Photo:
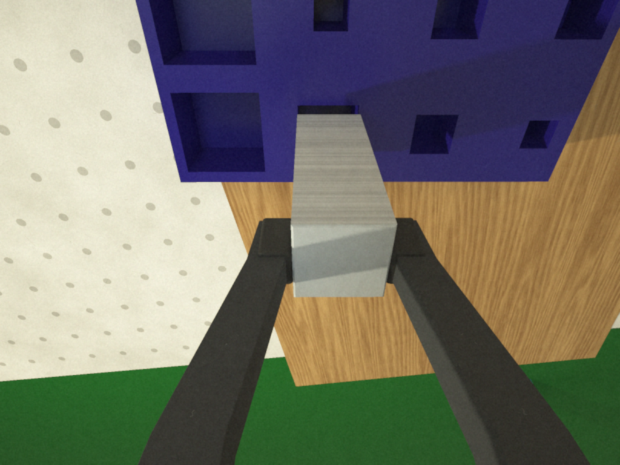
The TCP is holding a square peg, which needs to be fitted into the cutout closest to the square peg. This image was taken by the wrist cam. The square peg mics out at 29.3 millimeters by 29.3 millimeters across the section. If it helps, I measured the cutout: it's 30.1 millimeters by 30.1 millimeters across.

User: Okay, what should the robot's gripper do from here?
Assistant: It's lined up and straight, so slide it straight in.
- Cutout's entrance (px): (327, 135)
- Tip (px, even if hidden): (327, 143)
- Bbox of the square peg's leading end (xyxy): [298, 115, 358, 169]
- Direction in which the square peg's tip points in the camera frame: [-0.01, -0.61, 0.79]
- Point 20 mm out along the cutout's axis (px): (329, 152)
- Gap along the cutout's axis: 0.0102 m
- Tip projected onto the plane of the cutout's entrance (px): (326, 135)
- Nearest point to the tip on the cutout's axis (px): (328, 143)
